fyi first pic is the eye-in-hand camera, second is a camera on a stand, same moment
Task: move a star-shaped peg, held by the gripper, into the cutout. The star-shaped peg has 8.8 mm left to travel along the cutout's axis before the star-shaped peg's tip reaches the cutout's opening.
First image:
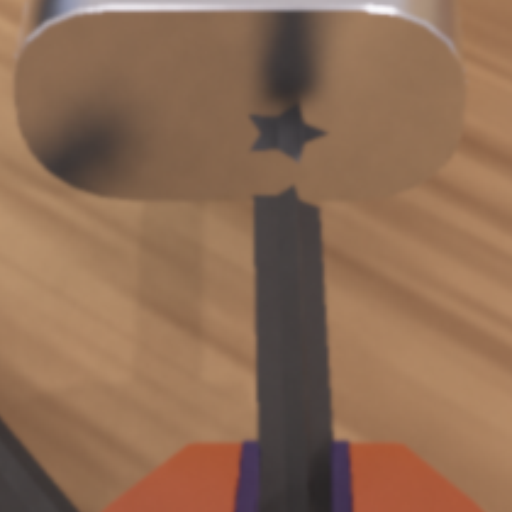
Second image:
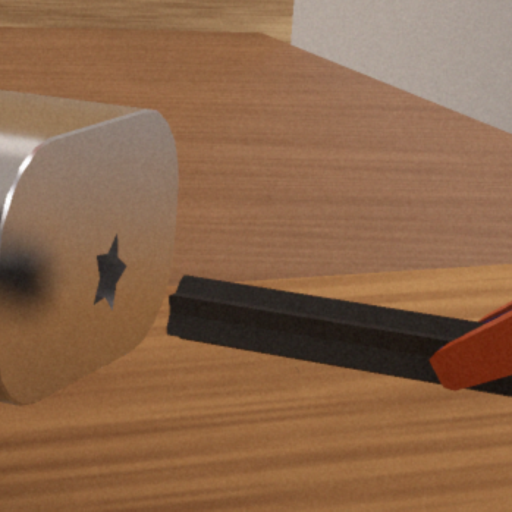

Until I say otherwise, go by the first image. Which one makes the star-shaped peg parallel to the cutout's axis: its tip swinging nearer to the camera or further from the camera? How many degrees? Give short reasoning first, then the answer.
If it were straight, the star-shaped peg would be seen about 48° from end-on
It's seen about 48° from end-on
Its rear end leans 48 - 48 = 0°
Final answer: 0 degrees

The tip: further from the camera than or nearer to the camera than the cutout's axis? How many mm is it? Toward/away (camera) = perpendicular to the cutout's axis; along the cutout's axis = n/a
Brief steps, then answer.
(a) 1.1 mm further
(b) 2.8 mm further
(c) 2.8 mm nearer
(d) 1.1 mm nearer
The first image: tip at [283, 205], cutout at [284, 133]
The second image: tip at [175, 308], cutout at [109, 274]
Let g be the gap along the axis, d the offset away from the first image's camera, and s the offset to the right in the first image
s ≈ 0.0 mm
In the first image it looks 8.2 mm out along the axis: 0.71 g + 0.7 d = 8.2
In the second image it looks 2.7 mm across the axis (down is positive): 0.97 d - 0.23 s = 2.7
Solving: g = 8.8 mm, d = 2.8 mm
Final answer: b

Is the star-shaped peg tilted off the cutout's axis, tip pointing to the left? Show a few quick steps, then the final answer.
Tip at [283, 205]
30 mm back along its center line: [291, 428]
If it were straight, that would be at [278, 429]
The difference has a component of 12.5 px to the right
At about 10.02 px/mm, that's 12.5 / 10.02 = 1.2 mm
Its rear end leans asin(1.2 / 30) = 2° that way, so its tip points to the left
Final answer: yes

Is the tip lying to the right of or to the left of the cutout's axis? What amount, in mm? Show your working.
Tip at [283, 205], cutout at [284, 133]
Gap along the axis ≈ 8.8 mm
Pushed straight in, it lands at [284, 149]
Its miss has a component of 0.1 px to the left
Scale that way ≈ 8.59 px/mm
Offset = 0.1 / 8.59 = 0.0 mm
Final answer: 0.0 mm
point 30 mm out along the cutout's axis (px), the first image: [280, 341]
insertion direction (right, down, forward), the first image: [0.00, -0.69, 0.73]
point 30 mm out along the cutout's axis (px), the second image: [350, 316]
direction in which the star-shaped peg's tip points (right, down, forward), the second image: [-0.87, -0.11, 0.48]
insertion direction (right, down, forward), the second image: [-0.85, -0.12, 0.52]
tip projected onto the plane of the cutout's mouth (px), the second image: [107, 296]

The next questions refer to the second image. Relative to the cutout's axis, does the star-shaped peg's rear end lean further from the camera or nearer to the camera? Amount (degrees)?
2 degrees further
